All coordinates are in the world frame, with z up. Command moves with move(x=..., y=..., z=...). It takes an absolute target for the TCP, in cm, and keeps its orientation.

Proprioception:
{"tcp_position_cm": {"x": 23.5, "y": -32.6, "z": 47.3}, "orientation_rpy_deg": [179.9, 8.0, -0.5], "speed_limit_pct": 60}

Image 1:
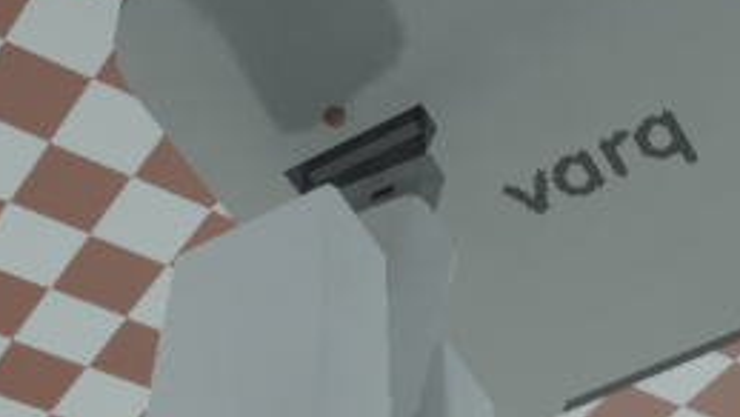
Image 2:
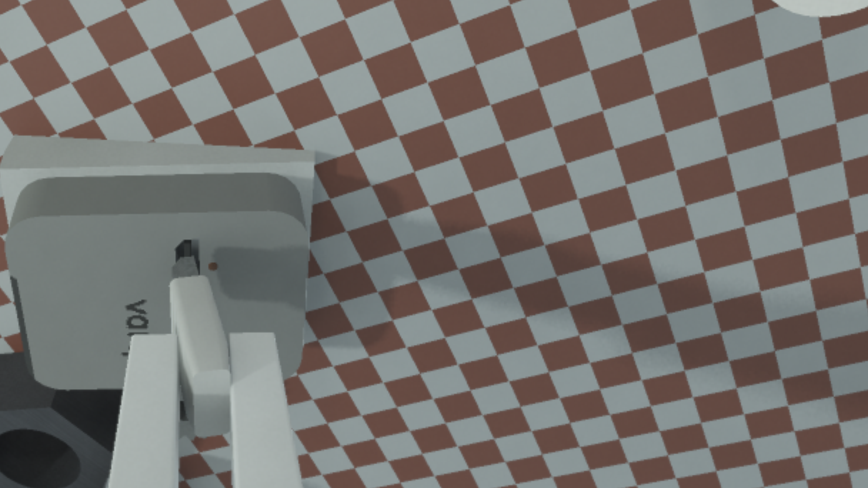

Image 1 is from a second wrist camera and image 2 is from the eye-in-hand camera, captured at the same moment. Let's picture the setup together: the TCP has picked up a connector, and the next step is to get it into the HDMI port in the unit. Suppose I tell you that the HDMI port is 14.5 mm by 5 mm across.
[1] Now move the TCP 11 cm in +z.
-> move(x=23.5, y=-32.6, z=58.3)
